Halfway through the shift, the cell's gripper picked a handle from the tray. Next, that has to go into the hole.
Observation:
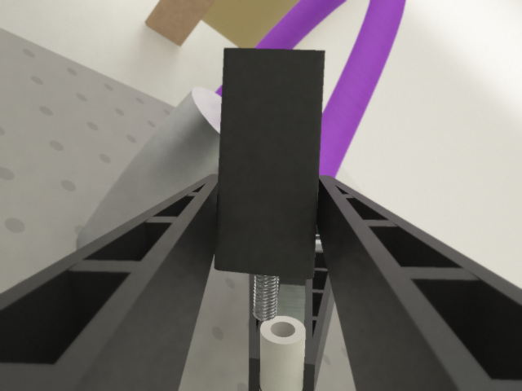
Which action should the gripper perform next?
Shift the handle 6.5 mm to the right and 8.3 mm further from the camera. Then push it straight in.
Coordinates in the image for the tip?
(264, 314)
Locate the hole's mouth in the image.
(282, 329)
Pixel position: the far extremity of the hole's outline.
(282, 321)
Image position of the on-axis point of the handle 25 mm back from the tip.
(267, 248)
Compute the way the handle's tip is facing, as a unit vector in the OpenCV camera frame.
[-0.03, 0.94, 0.33]
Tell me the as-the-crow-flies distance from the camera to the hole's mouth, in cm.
15.4 cm
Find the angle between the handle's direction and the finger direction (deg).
88.4 deg
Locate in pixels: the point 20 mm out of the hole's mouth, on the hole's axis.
(284, 281)
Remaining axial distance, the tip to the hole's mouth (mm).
11.7 mm
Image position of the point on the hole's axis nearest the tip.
(283, 301)
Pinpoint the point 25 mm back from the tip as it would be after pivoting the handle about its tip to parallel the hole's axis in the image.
(265, 247)
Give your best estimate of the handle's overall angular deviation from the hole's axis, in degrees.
2.4 deg
